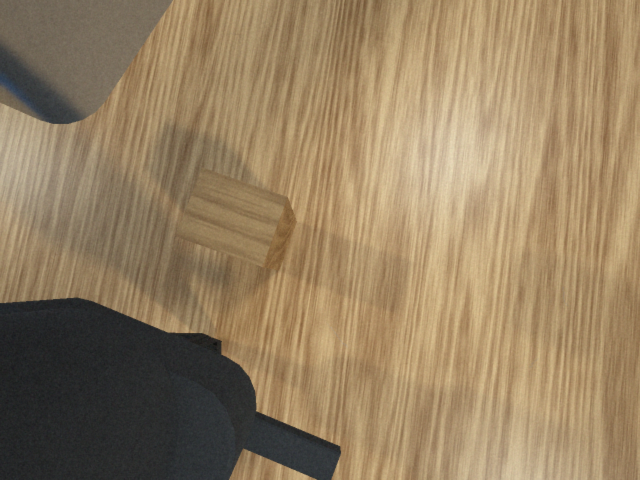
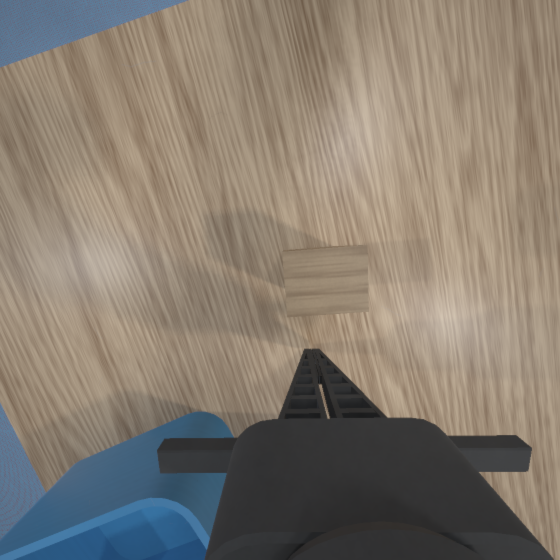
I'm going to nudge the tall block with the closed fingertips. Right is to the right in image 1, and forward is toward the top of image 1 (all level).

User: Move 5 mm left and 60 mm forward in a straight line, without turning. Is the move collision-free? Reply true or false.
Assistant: false
